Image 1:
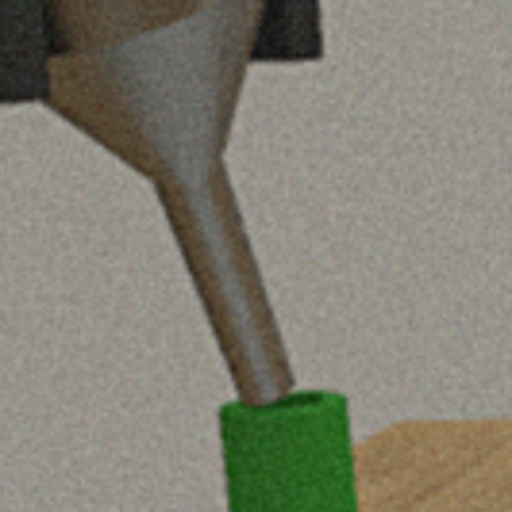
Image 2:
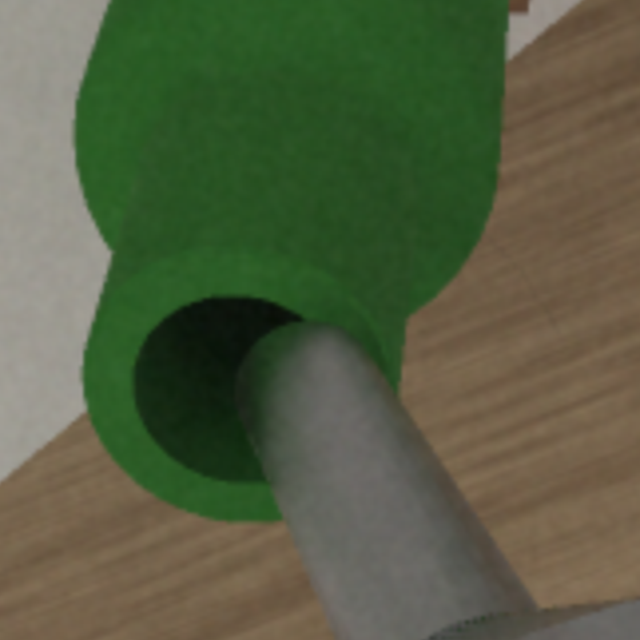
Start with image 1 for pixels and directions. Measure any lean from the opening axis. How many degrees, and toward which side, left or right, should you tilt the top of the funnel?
13 degrees, right
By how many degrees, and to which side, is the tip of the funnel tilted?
13° to the right
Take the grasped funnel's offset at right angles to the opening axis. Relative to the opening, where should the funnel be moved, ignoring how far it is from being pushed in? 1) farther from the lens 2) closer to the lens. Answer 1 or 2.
1
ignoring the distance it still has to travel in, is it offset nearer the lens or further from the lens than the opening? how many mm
nearer the lens, 5 mm
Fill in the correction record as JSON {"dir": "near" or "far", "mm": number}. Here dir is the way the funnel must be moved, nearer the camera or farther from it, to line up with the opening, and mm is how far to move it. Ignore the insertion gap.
{"dir": "far", "mm": 5}
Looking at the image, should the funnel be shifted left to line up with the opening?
No
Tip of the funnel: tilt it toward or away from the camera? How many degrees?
Toward, 13°
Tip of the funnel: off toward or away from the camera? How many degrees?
Away, 13°
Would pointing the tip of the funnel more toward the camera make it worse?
No
